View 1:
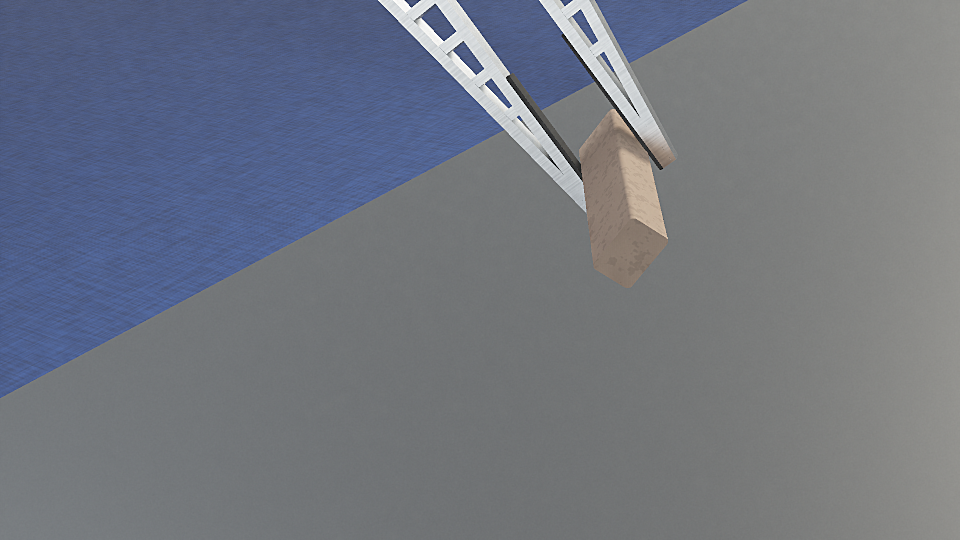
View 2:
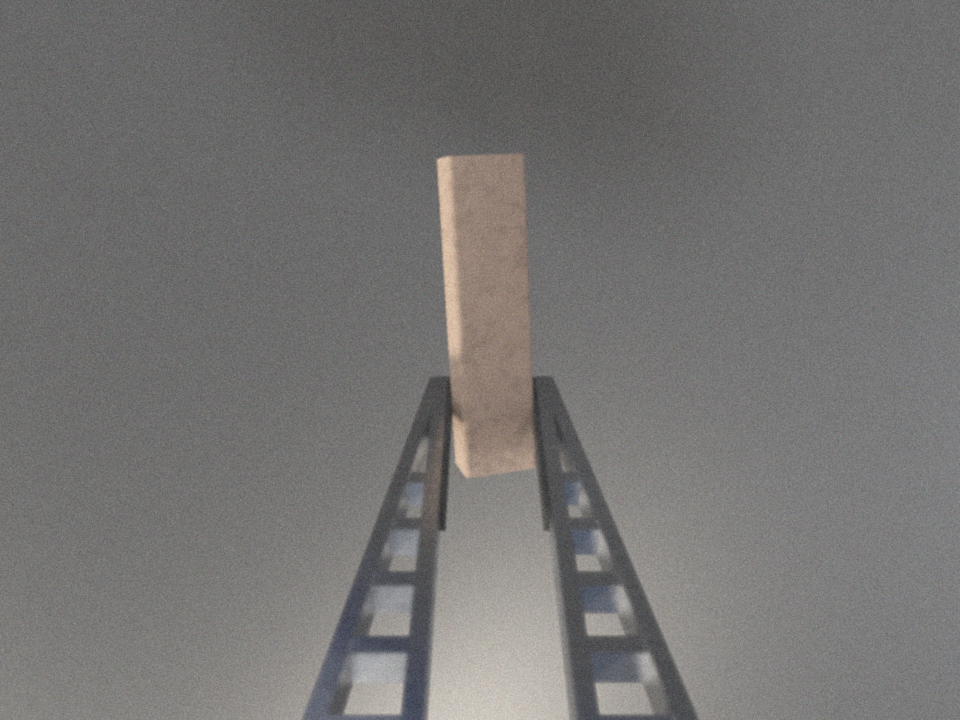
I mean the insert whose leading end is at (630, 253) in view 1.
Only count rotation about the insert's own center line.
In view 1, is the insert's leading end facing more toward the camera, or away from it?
toward
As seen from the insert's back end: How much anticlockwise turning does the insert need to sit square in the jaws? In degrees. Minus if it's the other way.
+16
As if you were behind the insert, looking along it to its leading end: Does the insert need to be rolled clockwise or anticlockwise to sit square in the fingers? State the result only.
anticlockwise
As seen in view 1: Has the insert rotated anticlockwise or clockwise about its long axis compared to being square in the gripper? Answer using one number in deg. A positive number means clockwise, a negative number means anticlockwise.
-16
